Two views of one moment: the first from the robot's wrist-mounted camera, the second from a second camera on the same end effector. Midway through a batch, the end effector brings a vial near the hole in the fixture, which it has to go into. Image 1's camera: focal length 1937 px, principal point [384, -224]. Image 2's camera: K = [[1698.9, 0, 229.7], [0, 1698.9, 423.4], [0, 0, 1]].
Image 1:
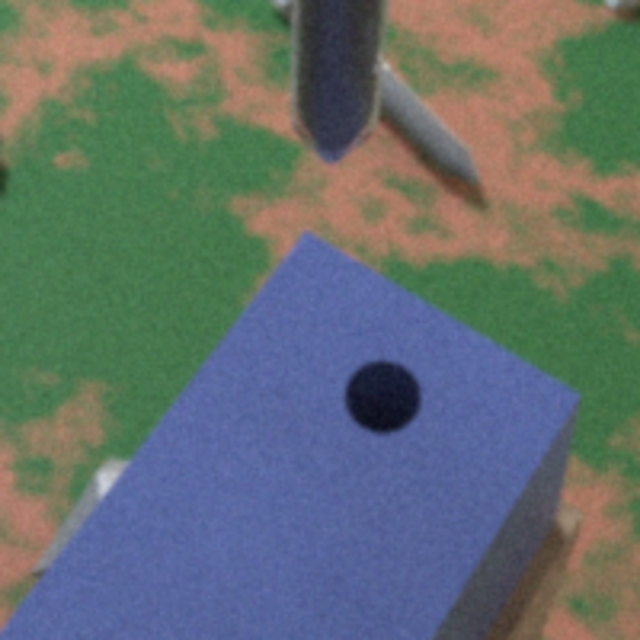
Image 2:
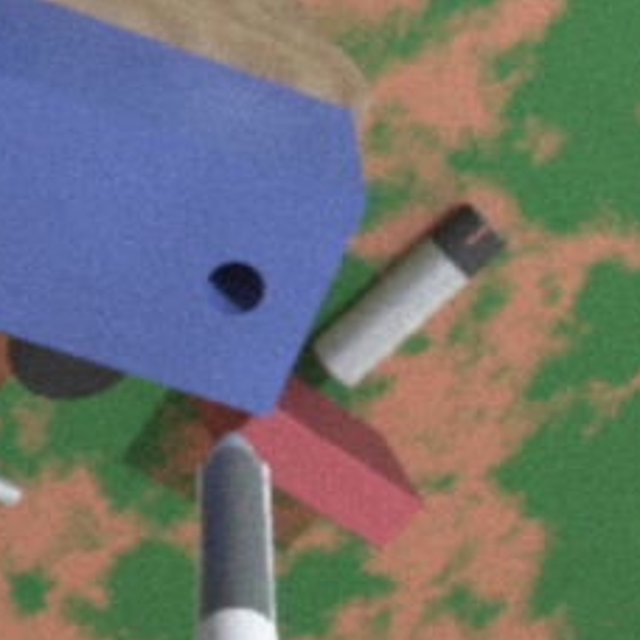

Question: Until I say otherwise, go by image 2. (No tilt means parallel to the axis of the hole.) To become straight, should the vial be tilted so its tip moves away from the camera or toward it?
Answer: It should be tilted so its tip moves away from the camera.
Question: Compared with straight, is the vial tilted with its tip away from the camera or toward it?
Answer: It's tilted with its tip toward the camera.
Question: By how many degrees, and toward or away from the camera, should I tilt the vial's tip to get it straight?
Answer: 2.6 degrees, away from the camera.
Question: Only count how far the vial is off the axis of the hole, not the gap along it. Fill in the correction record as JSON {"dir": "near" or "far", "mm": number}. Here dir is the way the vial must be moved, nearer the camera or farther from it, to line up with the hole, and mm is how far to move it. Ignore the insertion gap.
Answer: {"dir": "far", "mm": 5.6}
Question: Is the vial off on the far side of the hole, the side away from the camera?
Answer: No
